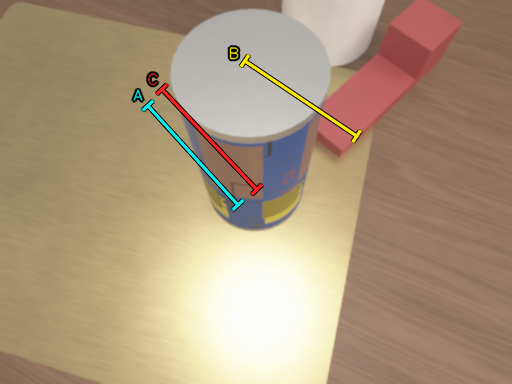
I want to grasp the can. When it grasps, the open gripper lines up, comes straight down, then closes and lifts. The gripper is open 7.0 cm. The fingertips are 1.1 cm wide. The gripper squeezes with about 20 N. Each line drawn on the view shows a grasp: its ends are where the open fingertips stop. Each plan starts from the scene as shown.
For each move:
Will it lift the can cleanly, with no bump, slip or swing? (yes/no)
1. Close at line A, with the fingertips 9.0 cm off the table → no
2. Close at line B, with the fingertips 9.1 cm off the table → no
